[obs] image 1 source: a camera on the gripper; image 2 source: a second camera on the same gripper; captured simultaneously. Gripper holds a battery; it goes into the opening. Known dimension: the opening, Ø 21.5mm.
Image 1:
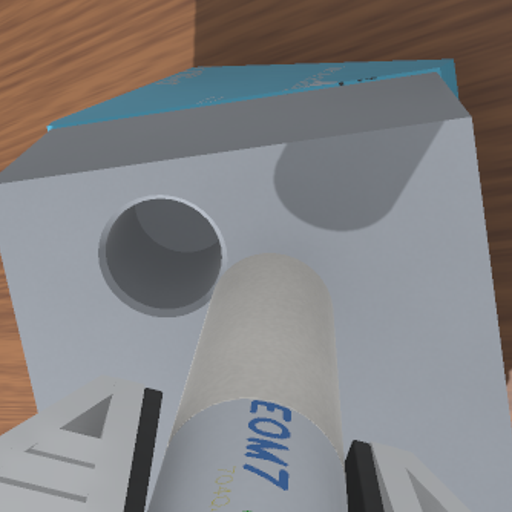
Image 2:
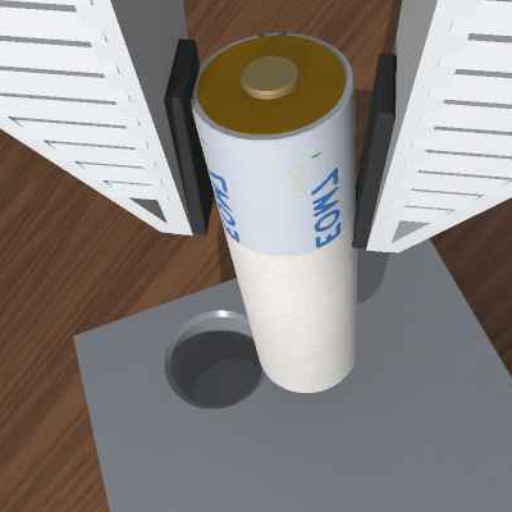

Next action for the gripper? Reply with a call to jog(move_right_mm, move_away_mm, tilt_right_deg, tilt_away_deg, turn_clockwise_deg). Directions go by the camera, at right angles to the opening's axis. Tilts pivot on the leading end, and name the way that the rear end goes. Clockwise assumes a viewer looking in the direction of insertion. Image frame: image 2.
jog(-19.6, 7.2, 0, -5, 0)
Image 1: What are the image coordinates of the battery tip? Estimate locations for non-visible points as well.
[271, 311]
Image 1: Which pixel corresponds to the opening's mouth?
[162, 257]
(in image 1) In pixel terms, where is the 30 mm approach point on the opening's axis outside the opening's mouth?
[124, 346]
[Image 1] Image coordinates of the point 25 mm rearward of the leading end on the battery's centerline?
[263, 387]
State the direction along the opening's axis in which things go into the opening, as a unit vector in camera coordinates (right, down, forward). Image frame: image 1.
[0.08, -0.18, 0.98]
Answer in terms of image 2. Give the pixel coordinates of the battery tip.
[307, 347]
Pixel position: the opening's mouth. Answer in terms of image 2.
[216, 357]
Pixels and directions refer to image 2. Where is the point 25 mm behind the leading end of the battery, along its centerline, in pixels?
[298, 281]
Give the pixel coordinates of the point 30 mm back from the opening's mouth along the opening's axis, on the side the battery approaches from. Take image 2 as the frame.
[189, 294]
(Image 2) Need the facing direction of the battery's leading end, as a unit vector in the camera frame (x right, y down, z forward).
[0.10, 0.59, 0.80]
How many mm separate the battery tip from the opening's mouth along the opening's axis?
8.0 mm
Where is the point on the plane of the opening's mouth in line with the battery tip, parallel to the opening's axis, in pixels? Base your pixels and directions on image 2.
[309, 362]
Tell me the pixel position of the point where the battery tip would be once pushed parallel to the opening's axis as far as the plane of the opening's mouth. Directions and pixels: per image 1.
[273, 289]
